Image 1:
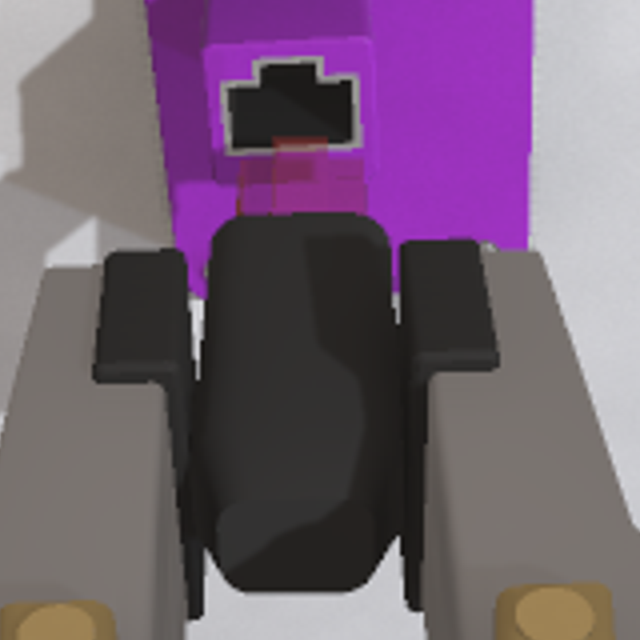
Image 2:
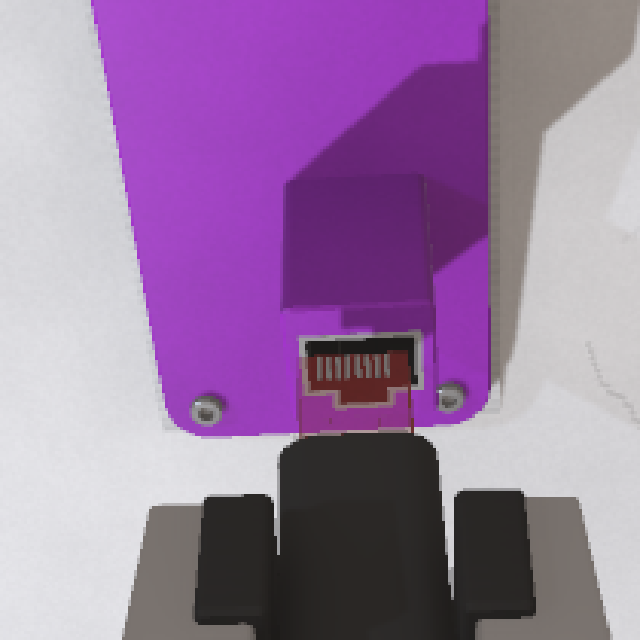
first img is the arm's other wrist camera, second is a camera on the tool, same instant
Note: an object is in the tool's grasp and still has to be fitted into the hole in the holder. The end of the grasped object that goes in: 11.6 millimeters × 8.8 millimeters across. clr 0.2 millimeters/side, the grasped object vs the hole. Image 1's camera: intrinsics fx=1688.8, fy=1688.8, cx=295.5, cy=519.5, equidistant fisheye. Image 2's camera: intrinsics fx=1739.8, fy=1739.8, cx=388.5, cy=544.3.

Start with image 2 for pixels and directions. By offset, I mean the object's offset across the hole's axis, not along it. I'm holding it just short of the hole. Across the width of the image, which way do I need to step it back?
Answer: To the right.

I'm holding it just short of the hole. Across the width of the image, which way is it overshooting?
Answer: To the left.

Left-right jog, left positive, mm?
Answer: -0.9 mm

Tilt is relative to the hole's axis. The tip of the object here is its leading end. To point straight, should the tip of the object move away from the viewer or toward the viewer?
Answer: away

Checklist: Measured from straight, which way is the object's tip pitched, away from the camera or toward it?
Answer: The tip is pitched 2° toward the camera.

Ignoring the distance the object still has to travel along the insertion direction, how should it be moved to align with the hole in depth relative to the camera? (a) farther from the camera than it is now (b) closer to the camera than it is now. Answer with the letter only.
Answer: a
